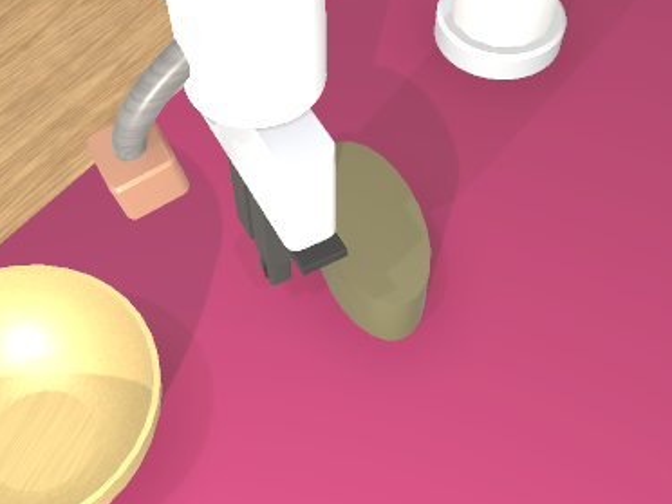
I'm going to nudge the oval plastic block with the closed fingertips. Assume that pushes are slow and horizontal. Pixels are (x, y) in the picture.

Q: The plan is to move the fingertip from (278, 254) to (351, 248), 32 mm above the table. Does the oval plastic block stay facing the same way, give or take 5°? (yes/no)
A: no

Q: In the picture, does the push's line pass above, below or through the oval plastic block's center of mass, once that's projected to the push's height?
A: Below it

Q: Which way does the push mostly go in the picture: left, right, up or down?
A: right
